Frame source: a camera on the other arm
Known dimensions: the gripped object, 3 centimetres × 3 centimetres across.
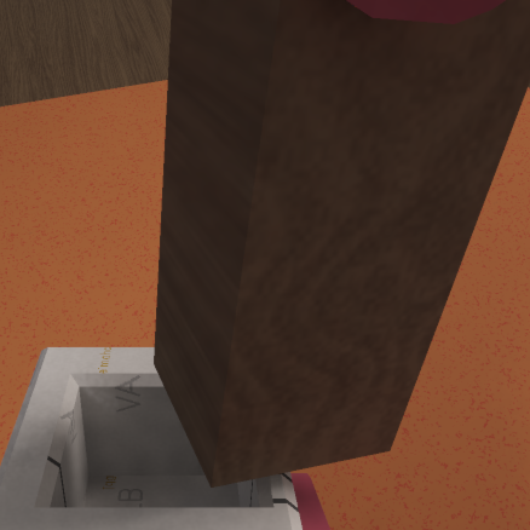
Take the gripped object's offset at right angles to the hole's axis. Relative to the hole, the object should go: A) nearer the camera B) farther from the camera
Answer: A
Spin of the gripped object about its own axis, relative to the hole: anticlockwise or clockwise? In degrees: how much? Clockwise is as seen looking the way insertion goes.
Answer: 18° anticlockwise
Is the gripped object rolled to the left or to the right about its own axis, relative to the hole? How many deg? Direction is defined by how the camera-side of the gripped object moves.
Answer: 18° right
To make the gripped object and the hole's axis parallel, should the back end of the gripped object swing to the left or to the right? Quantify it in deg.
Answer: 4° left
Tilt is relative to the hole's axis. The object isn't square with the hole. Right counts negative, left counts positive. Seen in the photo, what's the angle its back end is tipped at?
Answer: -4°
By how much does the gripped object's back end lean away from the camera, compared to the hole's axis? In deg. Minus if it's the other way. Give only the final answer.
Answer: -4
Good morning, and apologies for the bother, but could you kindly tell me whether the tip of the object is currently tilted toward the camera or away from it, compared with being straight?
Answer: Away
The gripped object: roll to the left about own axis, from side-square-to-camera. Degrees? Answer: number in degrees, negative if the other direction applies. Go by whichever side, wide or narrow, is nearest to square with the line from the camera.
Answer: -31
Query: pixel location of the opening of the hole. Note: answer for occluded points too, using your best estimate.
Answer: [157, 431]
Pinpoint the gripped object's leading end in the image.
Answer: [263, 405]
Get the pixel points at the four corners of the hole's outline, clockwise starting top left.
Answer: [78, 378], [242, 378], [260, 498], [48, 498]
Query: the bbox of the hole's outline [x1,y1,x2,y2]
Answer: [48, 378, 260, 498]
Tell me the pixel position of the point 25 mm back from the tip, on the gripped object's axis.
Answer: [289, 273]
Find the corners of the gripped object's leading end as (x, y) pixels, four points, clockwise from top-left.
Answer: [153, 364], [303, 343], [389, 451], [211, 488]
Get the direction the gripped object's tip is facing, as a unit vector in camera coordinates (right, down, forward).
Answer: [-0.07, 0.80, 0.60]
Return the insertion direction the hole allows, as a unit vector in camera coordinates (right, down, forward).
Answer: [0.00, 0.84, 0.55]
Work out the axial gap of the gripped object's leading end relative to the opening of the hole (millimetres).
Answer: 5
